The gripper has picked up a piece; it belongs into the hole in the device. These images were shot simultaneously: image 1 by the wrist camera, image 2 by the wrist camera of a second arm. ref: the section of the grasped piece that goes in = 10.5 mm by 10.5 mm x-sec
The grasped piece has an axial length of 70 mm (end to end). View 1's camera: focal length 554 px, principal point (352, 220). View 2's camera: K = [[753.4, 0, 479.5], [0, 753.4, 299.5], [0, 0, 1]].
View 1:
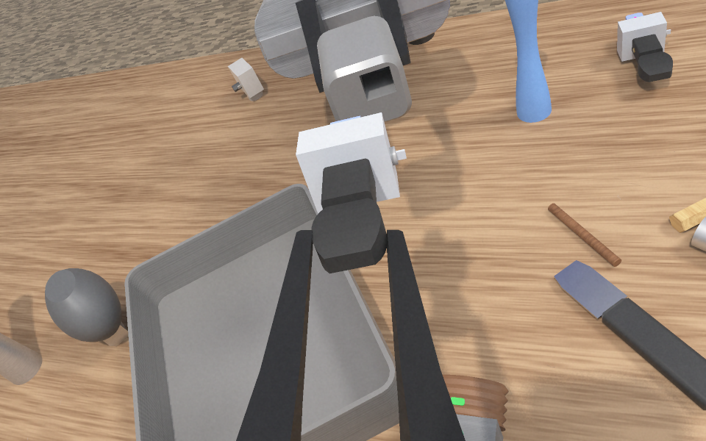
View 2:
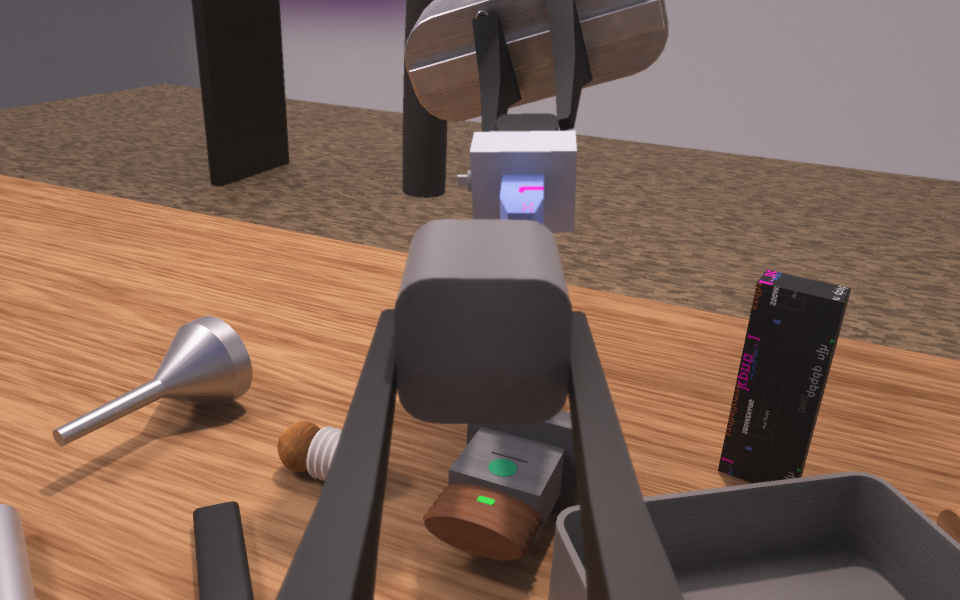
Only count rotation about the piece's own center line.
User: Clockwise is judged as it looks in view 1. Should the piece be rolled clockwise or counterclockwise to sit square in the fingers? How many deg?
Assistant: Clockwise, 14.6 degrees
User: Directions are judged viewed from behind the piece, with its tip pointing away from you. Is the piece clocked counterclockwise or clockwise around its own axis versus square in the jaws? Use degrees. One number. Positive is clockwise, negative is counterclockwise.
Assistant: -14.6
